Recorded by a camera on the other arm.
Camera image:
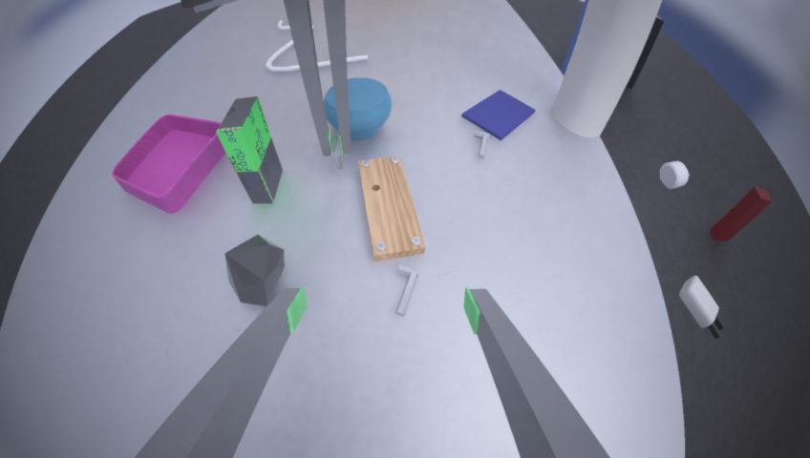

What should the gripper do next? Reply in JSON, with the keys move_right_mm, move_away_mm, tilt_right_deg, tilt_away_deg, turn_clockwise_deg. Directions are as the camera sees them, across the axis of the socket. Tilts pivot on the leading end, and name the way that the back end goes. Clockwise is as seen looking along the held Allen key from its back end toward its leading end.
{"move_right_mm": 26.0, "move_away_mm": -18.4, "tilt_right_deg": -1, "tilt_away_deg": 9, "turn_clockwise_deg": -1}
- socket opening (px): (376, 187)
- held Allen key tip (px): (339, 167)
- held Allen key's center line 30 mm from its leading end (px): (335, 142)
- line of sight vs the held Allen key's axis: 35.7 degrees
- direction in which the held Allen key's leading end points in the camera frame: [-0.05, 0.41, 0.91]
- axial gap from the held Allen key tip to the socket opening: 9 mm
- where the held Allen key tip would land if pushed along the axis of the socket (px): (341, 174)
